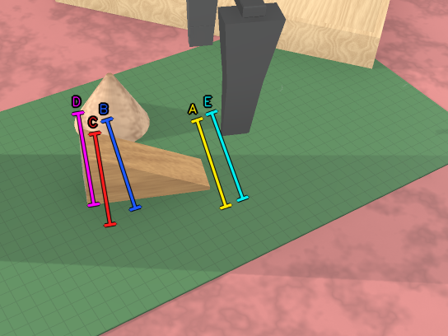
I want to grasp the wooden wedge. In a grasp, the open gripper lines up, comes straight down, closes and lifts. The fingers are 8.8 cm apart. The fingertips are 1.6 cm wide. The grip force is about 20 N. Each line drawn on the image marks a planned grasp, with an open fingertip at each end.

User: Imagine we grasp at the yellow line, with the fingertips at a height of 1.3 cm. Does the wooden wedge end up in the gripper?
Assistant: No
